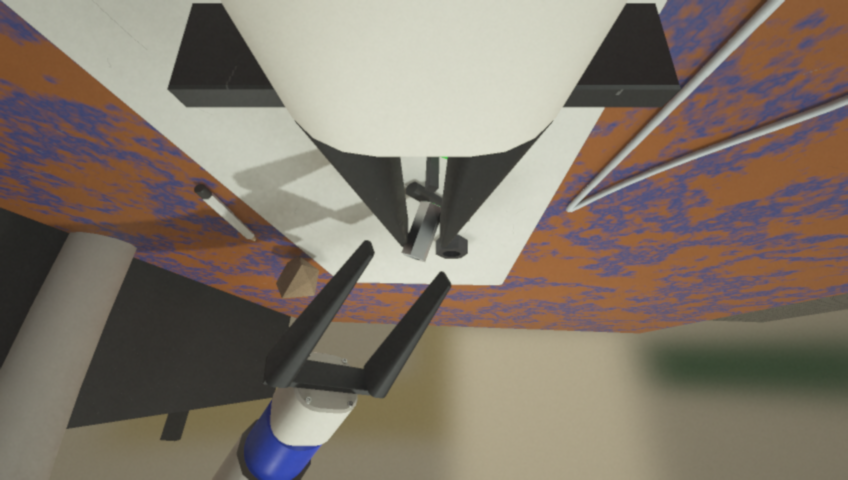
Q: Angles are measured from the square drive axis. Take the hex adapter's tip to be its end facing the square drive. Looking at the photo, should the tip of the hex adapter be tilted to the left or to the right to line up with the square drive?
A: To the left.
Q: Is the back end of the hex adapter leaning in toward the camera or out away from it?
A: away
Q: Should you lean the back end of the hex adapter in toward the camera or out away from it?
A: toward
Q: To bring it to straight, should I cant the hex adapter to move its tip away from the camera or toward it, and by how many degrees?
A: Tip away from the camera, 11.6°
